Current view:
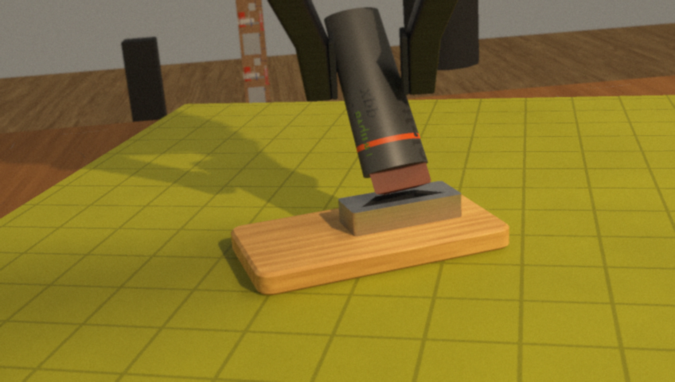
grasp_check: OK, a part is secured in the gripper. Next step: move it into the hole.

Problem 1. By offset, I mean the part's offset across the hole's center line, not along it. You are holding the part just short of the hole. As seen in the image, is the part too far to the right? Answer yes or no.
Yes
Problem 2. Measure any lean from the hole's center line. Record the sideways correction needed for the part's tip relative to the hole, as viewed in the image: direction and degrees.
Left, 13.3°
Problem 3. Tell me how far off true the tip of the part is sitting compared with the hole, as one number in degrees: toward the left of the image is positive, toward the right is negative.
-13.3°
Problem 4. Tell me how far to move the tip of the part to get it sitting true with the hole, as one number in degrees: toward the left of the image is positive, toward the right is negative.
13.3°
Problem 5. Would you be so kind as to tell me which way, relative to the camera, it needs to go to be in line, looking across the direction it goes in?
Away from the camera
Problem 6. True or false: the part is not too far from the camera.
True
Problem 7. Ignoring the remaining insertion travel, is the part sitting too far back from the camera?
No.
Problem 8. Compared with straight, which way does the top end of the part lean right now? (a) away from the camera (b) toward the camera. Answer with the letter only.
a
